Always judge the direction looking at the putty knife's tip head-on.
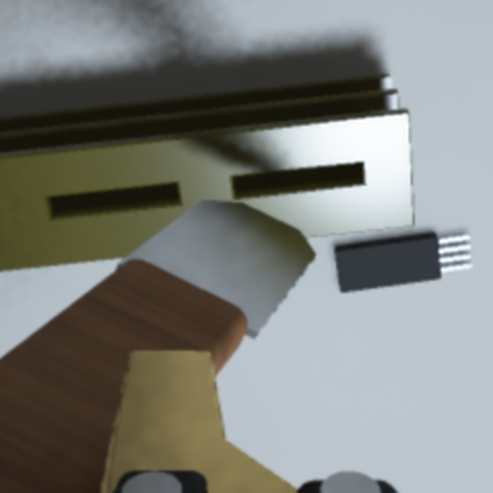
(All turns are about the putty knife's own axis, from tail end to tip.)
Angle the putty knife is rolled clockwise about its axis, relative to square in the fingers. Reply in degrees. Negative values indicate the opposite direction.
-21.0

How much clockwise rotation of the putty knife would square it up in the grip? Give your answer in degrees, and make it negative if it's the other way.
21.0
